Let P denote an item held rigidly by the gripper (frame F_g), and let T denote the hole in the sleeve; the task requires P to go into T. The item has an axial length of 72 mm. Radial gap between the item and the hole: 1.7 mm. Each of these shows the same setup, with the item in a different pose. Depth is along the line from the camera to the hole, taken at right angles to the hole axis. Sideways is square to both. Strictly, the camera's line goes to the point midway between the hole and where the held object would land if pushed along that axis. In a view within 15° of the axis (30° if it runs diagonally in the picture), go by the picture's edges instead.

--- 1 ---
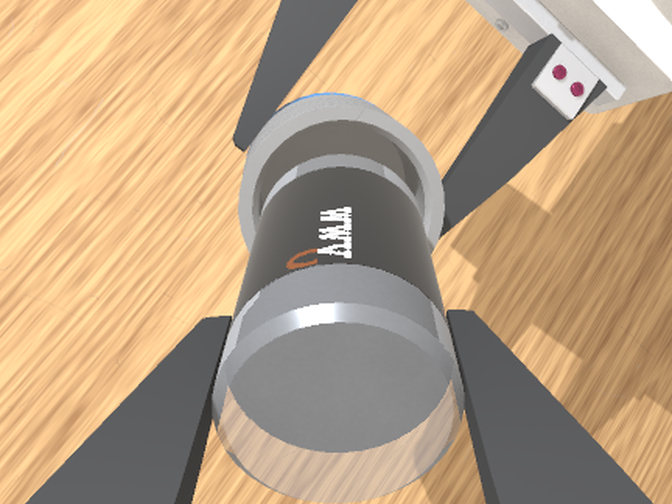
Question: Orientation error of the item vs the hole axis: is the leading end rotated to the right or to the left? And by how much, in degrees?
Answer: Right, 8.1°
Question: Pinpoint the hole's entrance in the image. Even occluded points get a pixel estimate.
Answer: (344, 211)
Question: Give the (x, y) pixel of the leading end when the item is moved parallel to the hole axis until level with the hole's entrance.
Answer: (339, 220)

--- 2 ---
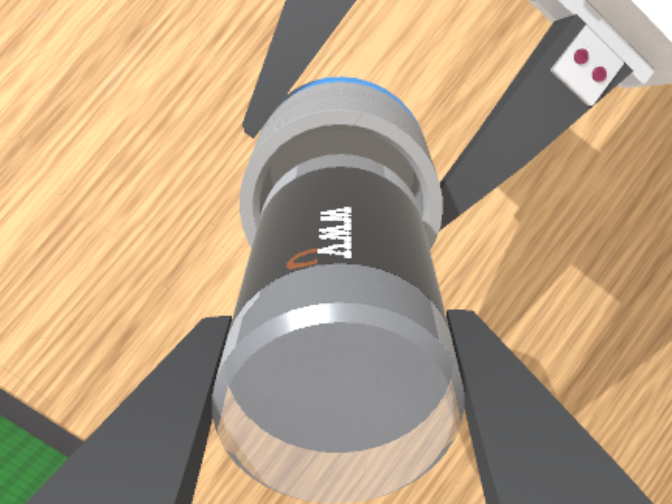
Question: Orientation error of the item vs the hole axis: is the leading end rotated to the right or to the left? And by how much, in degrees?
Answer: 0.0°
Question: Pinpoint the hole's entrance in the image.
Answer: (342, 211)
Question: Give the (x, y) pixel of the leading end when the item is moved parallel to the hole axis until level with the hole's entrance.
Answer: (342, 211)

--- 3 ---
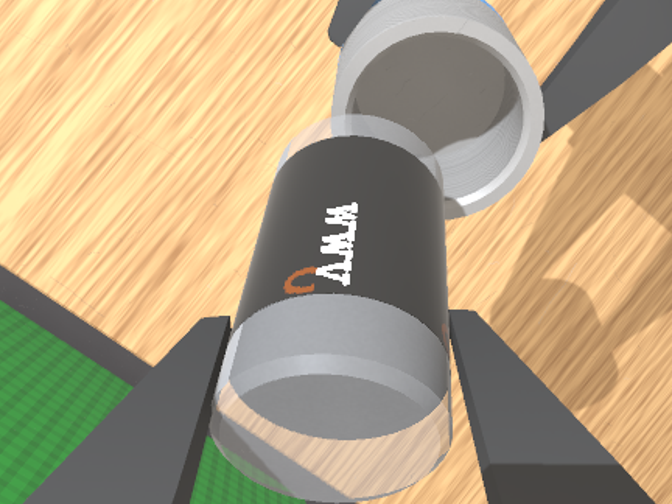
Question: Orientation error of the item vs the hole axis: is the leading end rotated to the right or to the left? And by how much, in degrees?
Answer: Right, 3.6°
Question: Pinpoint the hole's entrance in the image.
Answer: (438, 127)
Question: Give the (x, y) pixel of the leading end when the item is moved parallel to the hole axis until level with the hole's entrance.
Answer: (361, 163)

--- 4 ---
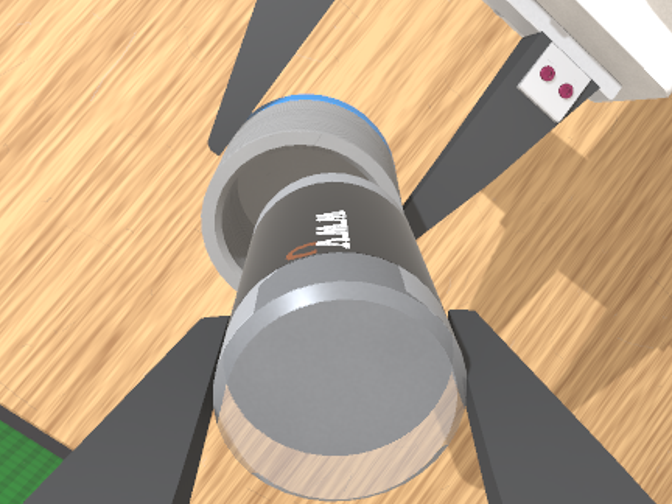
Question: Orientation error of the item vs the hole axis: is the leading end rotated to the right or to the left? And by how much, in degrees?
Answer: Left, 1.5°
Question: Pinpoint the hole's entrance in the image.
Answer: (304, 229)
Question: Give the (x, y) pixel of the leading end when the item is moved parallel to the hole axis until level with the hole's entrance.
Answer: (334, 229)

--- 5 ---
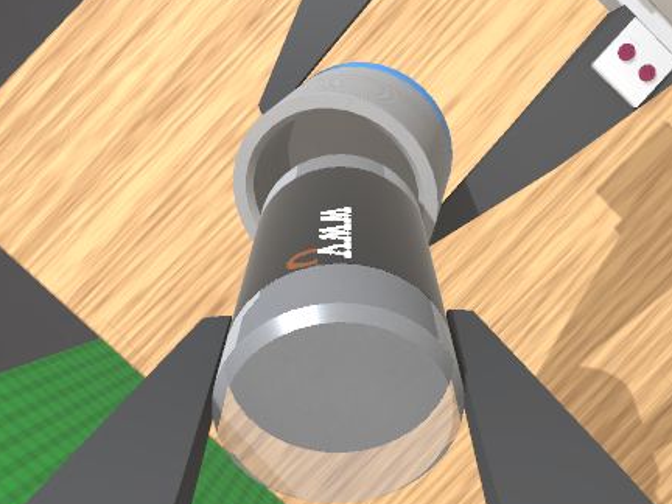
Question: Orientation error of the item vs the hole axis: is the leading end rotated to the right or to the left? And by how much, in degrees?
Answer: Left, 13.1°
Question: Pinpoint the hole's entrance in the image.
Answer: (334, 198)
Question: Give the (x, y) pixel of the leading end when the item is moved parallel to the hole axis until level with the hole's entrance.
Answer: (348, 218)

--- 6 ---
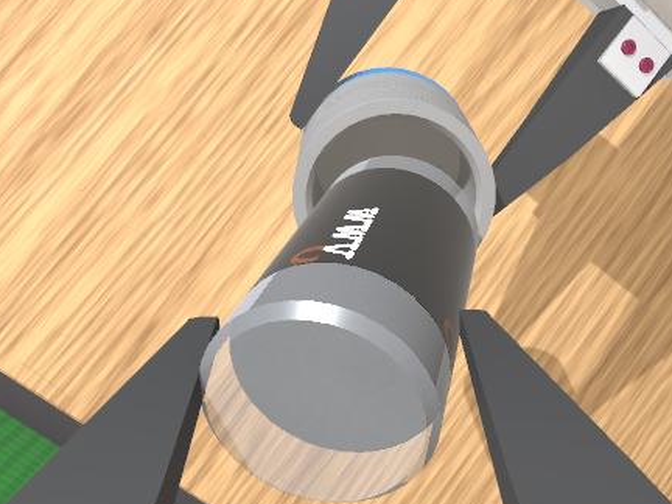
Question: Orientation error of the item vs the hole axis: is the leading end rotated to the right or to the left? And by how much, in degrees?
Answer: Right, 14.1°
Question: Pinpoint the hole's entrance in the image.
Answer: (395, 201)
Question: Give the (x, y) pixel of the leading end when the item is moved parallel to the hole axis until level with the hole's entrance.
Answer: (396, 212)

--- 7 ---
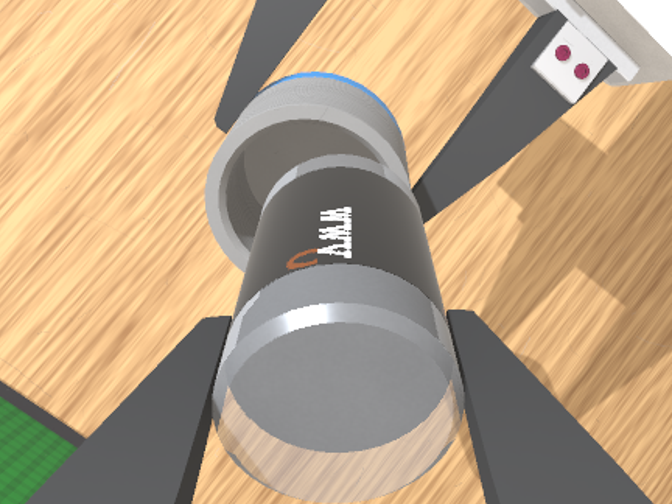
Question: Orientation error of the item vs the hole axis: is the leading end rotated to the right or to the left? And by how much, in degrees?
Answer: Left, 1.8°
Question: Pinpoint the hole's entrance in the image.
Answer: (310, 207)
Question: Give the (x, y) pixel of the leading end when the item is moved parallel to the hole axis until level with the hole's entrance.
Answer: (343, 213)

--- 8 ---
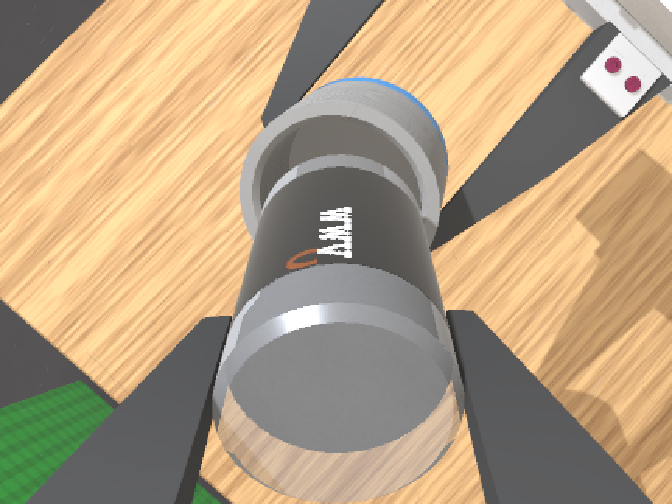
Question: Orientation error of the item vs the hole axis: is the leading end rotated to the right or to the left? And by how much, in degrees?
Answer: Left, 11.0°
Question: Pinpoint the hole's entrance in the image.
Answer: (338, 203)
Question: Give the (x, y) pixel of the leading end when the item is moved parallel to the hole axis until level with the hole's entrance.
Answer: (350, 213)
